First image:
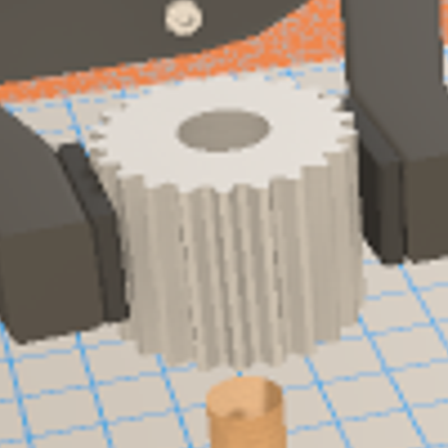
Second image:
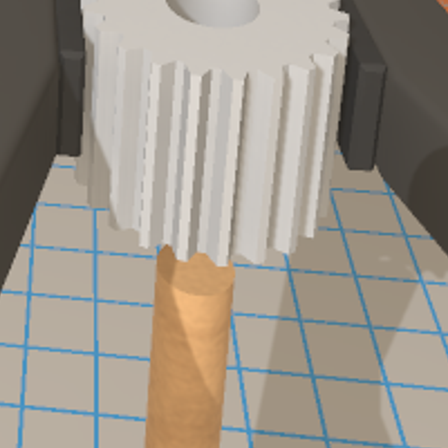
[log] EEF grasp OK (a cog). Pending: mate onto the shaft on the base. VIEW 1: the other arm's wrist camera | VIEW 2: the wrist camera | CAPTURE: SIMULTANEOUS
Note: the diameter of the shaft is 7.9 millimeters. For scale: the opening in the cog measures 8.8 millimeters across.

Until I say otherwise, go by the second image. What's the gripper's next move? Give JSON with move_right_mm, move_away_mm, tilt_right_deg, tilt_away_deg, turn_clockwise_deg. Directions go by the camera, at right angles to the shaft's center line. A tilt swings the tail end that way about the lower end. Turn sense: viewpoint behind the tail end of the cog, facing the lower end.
{"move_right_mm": 0.4, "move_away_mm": 0.1, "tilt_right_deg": 0, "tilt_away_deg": 0, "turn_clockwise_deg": 0}
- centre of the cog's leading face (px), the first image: (240, 303)
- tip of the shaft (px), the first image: (244, 397)
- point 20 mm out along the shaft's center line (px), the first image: (228, 227)
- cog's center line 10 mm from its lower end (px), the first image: (231, 215)
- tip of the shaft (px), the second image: (195, 266)
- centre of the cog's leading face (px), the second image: (198, 173)
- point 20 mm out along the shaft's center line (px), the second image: (208, 97)
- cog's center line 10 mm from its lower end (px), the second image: (205, 86)
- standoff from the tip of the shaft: 11.2 mm
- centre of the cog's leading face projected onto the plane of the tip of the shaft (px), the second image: (191, 266)
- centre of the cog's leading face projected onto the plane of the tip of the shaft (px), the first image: (248, 396)
